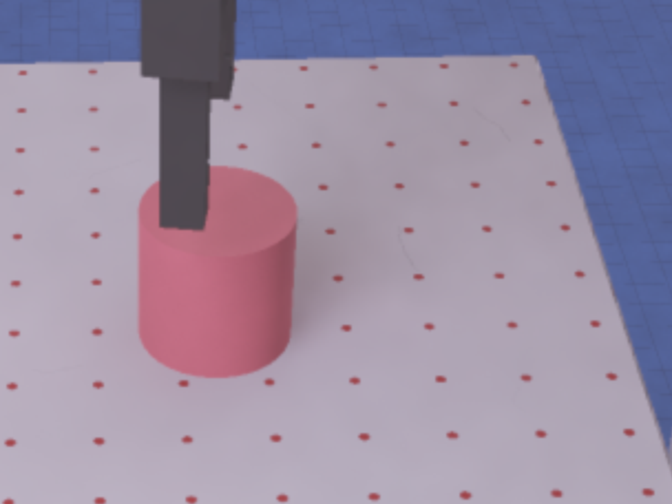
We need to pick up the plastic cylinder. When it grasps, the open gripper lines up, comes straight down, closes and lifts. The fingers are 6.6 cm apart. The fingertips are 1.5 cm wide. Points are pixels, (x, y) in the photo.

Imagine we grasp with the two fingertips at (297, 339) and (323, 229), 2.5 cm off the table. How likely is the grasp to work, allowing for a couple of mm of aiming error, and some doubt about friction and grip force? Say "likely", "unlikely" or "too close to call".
unlikely
